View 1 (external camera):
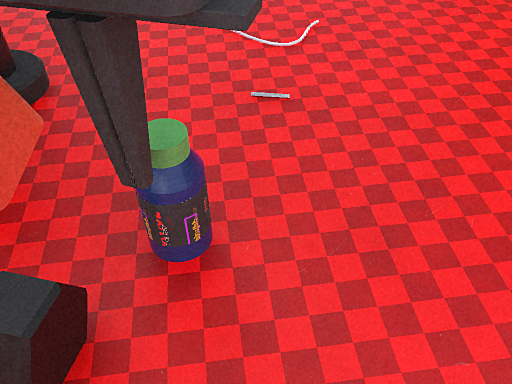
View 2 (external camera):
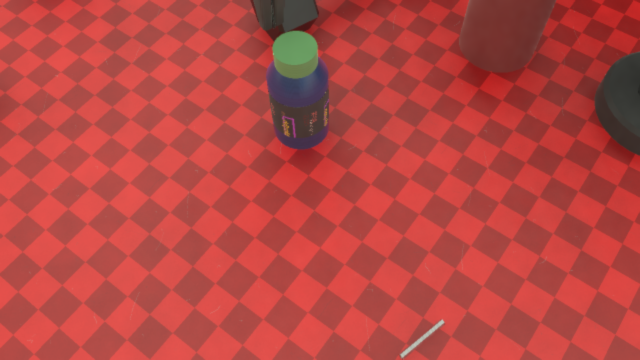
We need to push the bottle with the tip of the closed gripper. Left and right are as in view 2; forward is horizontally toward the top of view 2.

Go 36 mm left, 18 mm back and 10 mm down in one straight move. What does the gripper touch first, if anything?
Nothing
